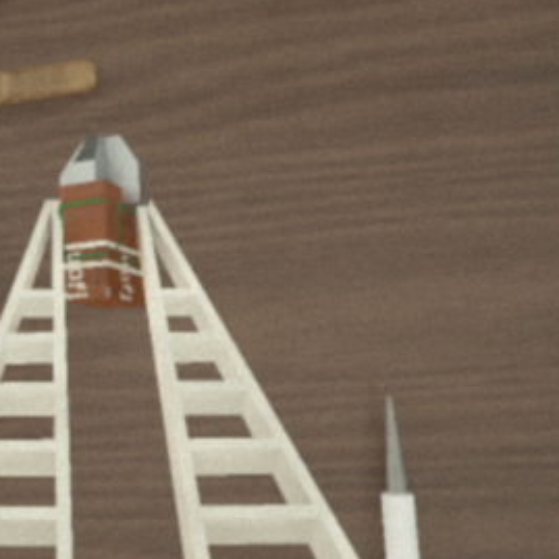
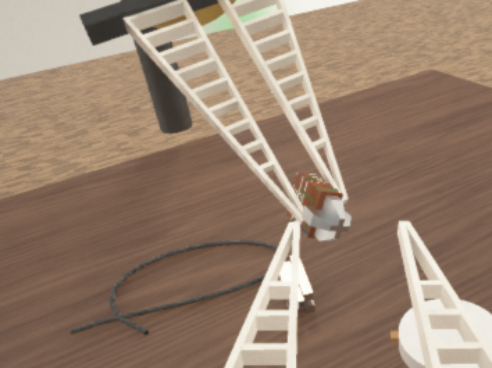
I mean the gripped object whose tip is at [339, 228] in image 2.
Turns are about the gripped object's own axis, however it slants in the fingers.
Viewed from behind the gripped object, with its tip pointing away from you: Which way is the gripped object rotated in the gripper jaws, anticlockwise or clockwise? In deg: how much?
31° anticlockwise

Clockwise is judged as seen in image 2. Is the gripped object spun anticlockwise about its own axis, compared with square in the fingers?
no

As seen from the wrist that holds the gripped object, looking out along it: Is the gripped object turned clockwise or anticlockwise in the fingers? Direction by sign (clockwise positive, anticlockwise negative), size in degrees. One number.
-31

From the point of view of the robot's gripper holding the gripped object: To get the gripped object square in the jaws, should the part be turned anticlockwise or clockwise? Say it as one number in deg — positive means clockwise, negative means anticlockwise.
31
